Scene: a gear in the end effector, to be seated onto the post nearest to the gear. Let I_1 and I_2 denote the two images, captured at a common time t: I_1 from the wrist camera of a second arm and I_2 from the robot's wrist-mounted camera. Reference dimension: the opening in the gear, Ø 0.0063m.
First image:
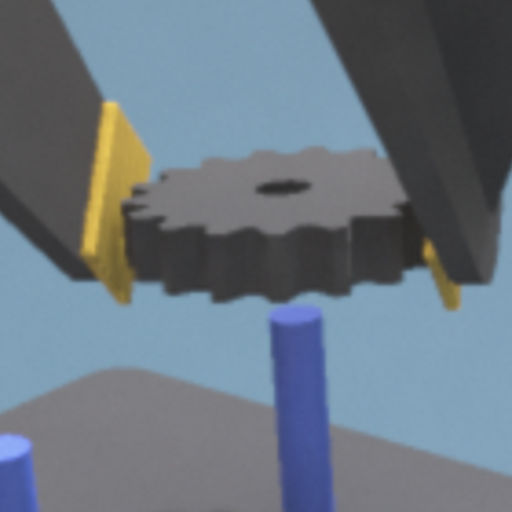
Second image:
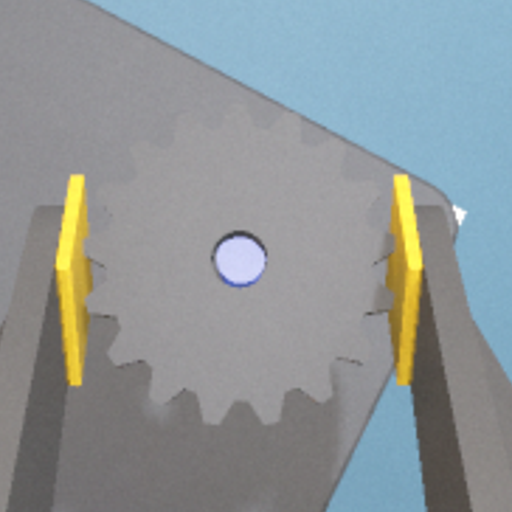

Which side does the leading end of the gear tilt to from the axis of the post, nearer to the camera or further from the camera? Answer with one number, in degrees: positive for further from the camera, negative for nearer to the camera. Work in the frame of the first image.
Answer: -2
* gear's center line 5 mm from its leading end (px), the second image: (239, 260)
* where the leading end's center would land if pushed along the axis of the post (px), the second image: (239, 268)
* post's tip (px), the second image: (241, 258)
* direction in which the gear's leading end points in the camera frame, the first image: [0.11, 0.93, 0.35]
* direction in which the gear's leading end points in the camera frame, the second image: [0.00, 0.31, 0.95]
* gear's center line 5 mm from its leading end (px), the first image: (284, 208)
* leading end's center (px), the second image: (239, 264)
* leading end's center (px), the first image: (286, 252)
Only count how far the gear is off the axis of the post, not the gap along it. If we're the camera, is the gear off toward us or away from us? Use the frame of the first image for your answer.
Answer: toward us
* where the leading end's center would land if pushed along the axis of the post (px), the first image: (291, 317)
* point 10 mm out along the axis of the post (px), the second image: (241, 253)
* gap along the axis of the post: 8 mm
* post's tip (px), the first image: (295, 313)
